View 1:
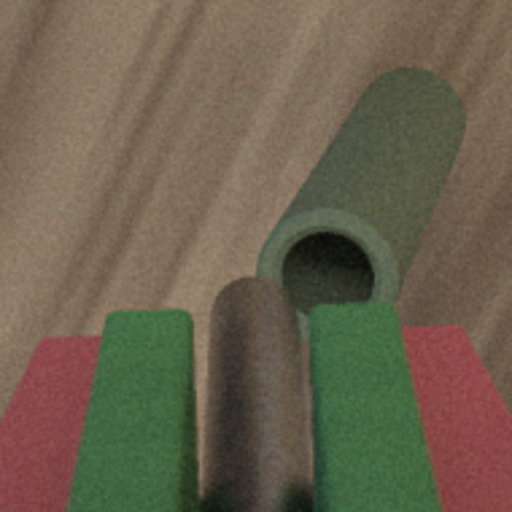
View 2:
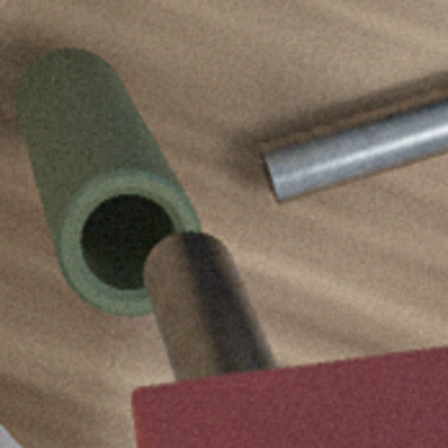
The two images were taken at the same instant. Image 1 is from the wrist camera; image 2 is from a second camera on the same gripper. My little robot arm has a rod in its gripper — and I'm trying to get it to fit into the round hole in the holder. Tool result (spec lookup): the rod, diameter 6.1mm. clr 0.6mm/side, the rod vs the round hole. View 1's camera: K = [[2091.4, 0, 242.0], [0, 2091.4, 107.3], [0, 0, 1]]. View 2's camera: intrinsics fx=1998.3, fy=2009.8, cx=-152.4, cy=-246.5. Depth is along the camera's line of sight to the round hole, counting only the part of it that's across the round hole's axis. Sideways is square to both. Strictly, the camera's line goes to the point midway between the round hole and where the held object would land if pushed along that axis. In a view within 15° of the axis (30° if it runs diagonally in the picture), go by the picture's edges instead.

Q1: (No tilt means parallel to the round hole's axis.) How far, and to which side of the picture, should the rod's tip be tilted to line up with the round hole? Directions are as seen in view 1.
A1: 9.8° to the right
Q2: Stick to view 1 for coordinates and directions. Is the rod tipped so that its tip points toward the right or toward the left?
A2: Its tip points toward the left.
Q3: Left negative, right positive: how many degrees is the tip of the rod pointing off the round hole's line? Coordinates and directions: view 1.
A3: -9.8°
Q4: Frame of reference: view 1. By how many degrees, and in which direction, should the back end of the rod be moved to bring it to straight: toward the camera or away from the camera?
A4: 6.3°, away from the camera
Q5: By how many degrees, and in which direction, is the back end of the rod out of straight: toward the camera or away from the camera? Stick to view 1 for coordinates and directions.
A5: 6.3°, toward the camera
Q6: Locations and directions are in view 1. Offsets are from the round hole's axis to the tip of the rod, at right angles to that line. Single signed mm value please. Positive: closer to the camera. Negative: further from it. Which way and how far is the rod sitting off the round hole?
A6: 1.0
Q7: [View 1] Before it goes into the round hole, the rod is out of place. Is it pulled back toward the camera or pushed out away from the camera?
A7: Pulled back
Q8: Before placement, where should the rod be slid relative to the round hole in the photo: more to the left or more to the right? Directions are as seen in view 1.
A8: It should be slid more to the right.
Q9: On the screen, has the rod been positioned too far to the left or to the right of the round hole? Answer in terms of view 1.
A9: It has been positioned too far to the left.
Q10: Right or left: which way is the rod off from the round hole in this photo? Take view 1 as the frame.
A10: It's off to the left.
